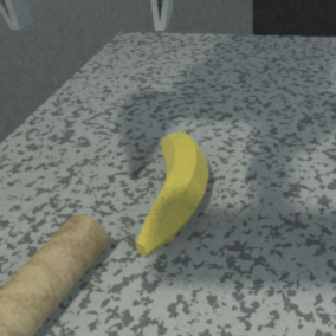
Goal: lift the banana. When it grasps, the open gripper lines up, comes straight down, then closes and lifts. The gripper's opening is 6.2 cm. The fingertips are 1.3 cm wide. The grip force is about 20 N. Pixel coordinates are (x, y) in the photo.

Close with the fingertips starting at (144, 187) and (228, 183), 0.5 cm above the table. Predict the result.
It's held firmly, and lifts cleanly.
